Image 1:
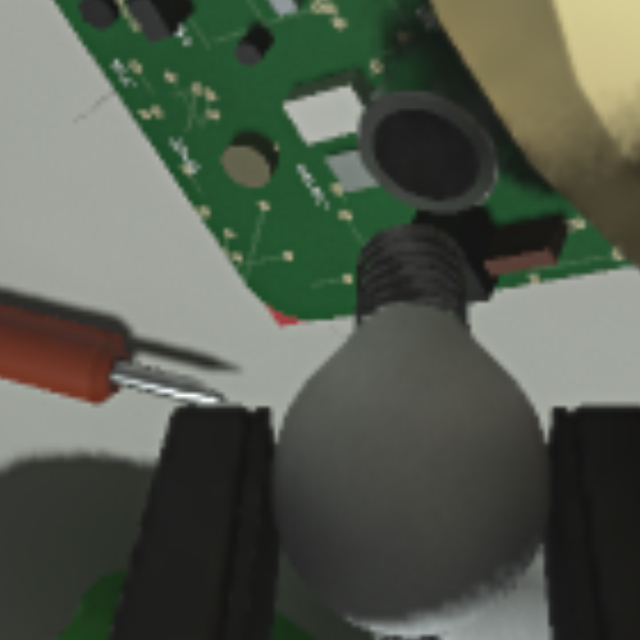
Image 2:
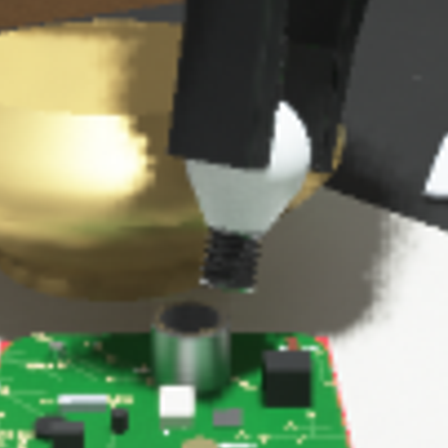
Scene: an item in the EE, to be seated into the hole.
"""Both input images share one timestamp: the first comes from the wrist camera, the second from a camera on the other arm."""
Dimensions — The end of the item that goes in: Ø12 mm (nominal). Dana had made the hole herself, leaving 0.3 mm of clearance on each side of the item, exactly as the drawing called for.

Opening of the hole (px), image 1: (425, 155)
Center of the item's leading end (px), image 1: (411, 261)
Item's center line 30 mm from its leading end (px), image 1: (411, 506)
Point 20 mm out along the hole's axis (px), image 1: (359, 281)
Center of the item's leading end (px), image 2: (226, 286)
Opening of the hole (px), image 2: (190, 317)
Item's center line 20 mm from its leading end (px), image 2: (242, 189)
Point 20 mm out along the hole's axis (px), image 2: (191, 229)
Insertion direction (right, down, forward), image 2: [-0.02, 0.92, 0.39]
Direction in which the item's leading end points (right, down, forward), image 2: [-0.16, 0.98, 0.08]
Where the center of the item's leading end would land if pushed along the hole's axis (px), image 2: (226, 323)
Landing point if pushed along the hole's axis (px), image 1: (436, 209)
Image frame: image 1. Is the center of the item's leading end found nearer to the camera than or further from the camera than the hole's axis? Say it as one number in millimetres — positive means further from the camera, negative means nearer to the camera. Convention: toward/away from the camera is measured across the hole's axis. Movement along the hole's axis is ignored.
6.6
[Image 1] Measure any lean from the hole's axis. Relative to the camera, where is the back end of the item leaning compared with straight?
Toward the camera
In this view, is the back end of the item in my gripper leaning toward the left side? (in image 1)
No
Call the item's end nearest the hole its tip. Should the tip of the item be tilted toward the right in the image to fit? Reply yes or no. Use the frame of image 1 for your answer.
yes
